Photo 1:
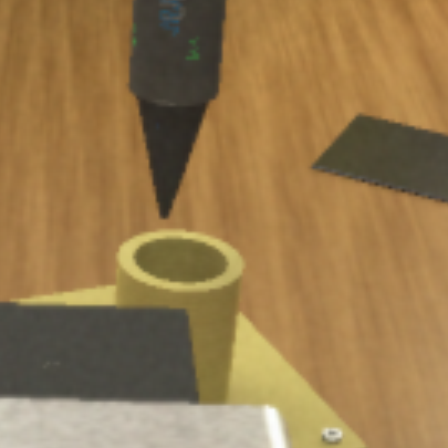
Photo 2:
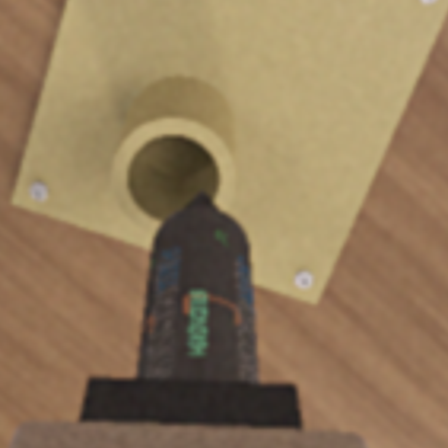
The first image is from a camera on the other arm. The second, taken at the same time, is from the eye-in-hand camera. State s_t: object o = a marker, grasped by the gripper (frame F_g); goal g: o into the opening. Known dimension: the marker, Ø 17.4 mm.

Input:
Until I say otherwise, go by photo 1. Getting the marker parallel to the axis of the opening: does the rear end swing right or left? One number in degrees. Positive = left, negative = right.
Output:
0

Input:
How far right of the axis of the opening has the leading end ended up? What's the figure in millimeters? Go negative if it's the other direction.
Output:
-4.1

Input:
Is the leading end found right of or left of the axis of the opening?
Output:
Left

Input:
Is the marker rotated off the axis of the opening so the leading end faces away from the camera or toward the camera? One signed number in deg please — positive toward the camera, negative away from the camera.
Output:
1

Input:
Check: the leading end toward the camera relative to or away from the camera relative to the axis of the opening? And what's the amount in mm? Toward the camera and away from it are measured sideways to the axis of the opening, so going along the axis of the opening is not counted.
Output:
Away, 4.4 mm
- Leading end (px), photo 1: (164, 217)
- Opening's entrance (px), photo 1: (180, 259)
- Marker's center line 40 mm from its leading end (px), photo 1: (178, 25)
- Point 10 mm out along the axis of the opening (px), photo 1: (185, 214)
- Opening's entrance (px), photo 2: (173, 179)
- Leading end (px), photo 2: (202, 194)
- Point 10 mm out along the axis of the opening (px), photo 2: (170, 198)
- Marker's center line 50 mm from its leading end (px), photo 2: (199, 314)
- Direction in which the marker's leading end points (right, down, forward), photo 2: [0.04, -0.50, 0.87]
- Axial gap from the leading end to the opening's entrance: 6.9 mm
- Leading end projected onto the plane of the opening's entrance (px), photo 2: (203, 182)
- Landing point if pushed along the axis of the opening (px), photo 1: (161, 247)
